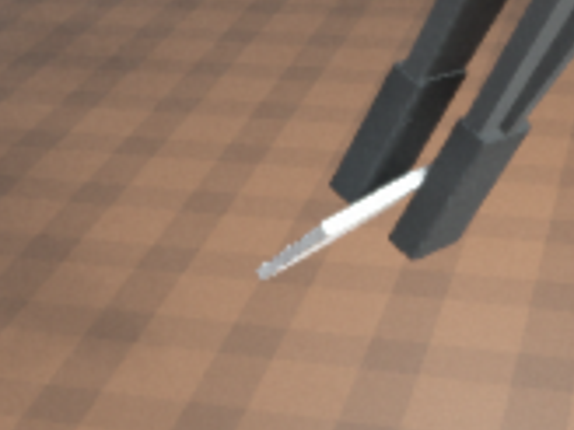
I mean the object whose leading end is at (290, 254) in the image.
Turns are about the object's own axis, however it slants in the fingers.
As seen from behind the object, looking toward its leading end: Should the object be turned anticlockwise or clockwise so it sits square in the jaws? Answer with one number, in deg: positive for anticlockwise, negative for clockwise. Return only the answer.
-24
